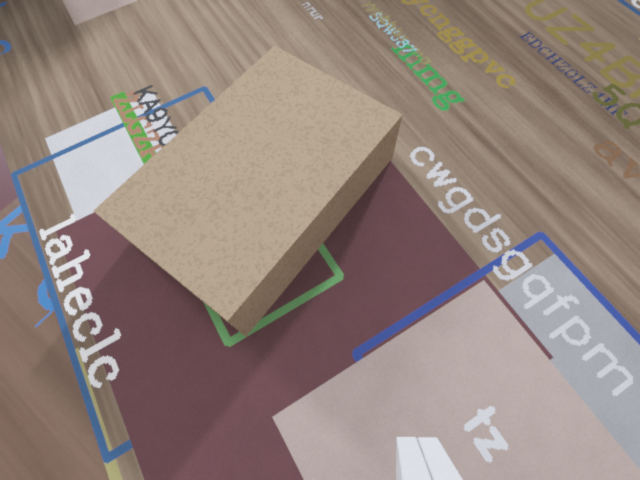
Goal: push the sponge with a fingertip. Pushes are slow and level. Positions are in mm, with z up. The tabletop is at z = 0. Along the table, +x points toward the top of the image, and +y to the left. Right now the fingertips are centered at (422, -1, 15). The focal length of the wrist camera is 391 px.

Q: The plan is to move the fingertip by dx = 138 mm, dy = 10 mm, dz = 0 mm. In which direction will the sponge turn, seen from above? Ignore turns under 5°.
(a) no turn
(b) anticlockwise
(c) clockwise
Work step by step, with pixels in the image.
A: The push goes from (416, 457) to (360, 84).
In the image, it goes mostly up.
The center of mass is at (261, 181).
The push's line passes right of the center of mass.
Pushing up, right of the center of mass, turns it counterclockwise.
Answer: b
